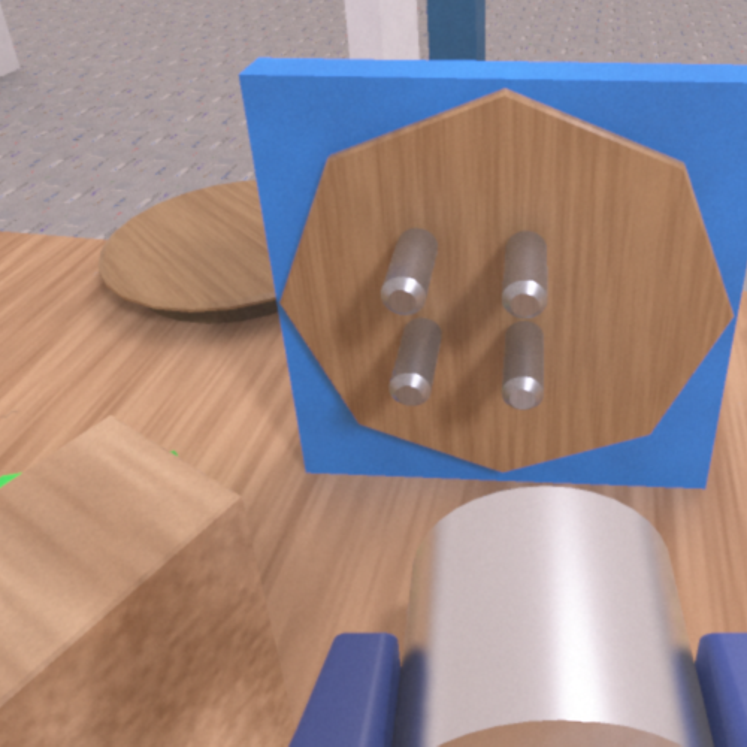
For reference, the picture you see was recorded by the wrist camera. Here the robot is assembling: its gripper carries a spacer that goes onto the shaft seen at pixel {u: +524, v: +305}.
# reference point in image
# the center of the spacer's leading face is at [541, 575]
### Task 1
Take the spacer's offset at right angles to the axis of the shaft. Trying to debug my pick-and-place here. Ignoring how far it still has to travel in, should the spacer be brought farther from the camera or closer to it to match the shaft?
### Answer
Farther
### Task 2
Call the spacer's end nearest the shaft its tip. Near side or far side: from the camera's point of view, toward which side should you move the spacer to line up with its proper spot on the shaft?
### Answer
Far side
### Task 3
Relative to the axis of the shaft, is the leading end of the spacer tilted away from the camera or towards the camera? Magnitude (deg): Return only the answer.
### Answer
0.2° away
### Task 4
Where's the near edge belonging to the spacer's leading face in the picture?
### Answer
[544, 483]
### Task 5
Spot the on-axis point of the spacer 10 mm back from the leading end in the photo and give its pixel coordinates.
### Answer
[547, 681]
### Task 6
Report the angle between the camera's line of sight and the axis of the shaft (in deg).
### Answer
35.2
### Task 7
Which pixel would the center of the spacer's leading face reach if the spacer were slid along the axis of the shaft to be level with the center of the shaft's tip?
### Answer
[540, 184]
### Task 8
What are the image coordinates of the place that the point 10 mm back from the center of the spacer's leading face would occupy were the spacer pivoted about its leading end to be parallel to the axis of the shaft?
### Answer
[541, 681]
